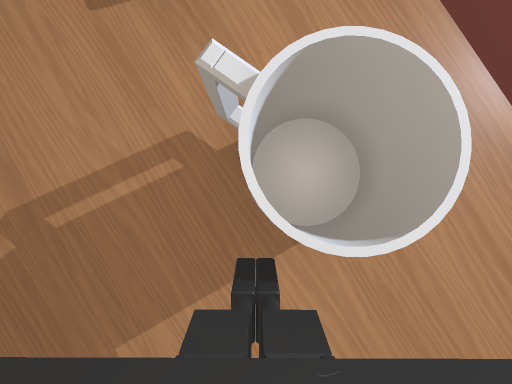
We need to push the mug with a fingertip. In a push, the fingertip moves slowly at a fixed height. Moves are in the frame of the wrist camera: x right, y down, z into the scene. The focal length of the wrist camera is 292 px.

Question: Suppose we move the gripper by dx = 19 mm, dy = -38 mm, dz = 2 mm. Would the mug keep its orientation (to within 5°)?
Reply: Yes.
